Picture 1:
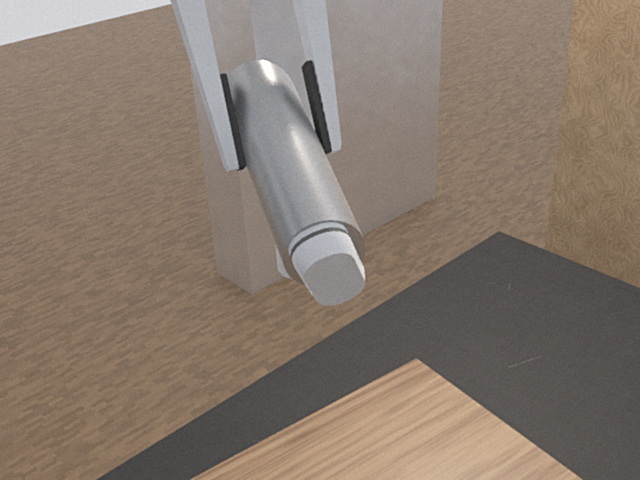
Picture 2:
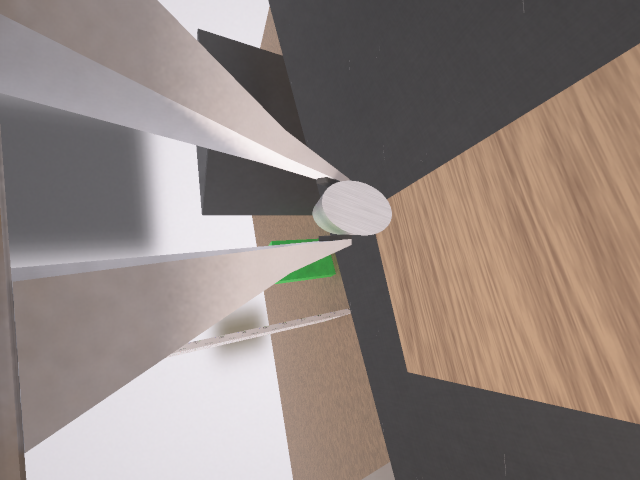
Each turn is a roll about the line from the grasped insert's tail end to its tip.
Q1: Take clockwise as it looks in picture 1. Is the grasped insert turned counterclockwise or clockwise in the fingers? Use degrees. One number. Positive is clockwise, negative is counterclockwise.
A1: -21

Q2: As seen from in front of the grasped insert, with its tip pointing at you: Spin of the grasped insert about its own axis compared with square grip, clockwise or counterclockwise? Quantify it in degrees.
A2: Counterclockwise, 21°

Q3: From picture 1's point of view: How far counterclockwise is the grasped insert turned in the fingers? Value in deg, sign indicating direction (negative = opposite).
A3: 21

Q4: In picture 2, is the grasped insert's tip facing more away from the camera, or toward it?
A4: Away
